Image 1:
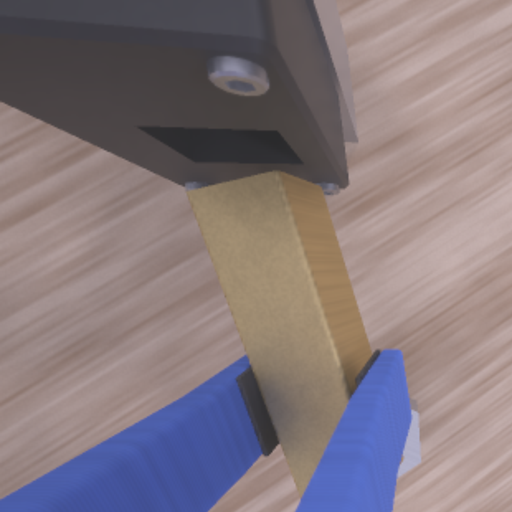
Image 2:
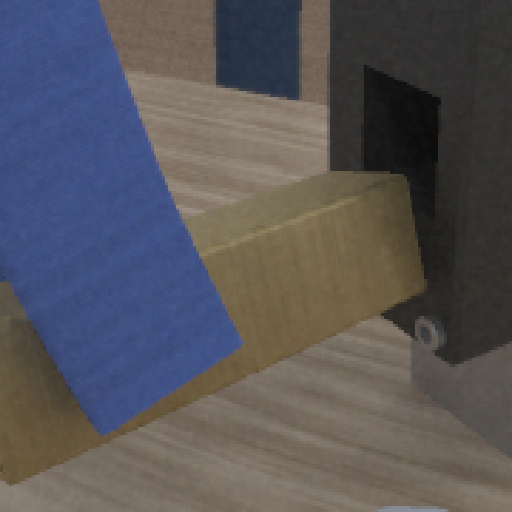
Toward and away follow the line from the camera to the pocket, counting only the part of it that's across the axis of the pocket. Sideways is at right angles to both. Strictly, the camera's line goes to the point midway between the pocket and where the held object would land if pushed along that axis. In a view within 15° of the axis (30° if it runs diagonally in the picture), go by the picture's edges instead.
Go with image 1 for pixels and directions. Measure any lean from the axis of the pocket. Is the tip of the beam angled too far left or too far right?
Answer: Too far left
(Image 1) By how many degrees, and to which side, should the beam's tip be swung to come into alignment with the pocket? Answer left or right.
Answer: 9 degrees, right
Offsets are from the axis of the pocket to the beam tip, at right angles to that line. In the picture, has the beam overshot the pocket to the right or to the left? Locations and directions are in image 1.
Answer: It has overshot to the right.
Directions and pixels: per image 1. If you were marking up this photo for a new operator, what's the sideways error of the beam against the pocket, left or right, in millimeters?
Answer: Right, 3.6 mm
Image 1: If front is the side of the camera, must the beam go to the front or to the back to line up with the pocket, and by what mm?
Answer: To the front, 14.7 mm.
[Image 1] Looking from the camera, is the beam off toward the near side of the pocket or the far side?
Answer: Far side
